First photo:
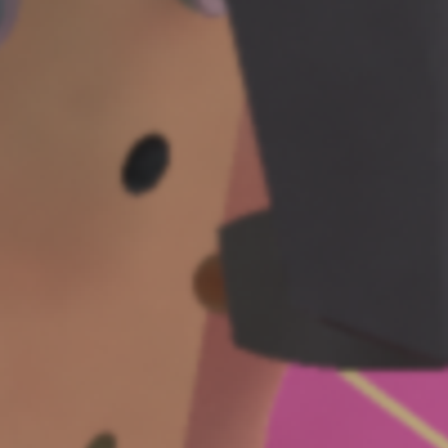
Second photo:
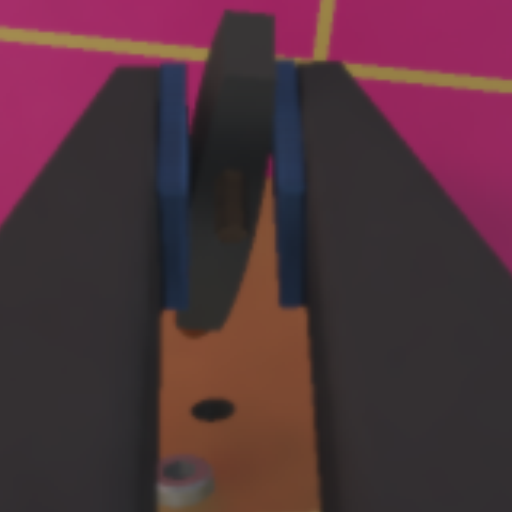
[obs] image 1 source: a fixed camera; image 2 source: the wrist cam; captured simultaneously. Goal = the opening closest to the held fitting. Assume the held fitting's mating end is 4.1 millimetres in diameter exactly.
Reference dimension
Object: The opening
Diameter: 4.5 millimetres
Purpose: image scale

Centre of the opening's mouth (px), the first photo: (146, 164)
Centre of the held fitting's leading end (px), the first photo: (211, 284)
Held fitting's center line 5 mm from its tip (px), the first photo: (253, 282)
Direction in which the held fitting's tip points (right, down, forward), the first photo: [-0.50, 0.02, 0.87]
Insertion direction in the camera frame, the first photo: [-0.66, -0.39, 0.64]
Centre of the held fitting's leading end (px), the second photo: (192, 326)
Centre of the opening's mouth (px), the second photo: (213, 409)
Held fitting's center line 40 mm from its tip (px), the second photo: (246, 61)
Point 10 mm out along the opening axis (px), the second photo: (205, 321)
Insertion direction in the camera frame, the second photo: [0.08, 0.93, 0.36]
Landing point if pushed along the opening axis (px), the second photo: (197, 377)
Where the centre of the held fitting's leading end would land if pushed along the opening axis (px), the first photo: (149, 249)

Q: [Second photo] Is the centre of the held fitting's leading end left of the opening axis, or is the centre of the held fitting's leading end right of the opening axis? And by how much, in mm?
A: Left, 1.3 mm

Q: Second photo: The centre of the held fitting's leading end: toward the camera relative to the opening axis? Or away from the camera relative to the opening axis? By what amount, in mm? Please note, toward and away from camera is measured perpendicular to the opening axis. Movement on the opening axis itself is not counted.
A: Away, 6.6 mm

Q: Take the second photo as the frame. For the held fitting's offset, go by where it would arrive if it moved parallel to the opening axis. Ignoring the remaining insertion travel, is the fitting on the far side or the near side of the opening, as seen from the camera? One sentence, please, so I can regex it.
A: It is on the far side.

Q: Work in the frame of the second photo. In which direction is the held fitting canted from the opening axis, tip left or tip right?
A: Left

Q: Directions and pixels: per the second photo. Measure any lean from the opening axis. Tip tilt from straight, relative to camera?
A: 27° away from the camera.

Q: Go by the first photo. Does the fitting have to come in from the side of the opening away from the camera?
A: Yes
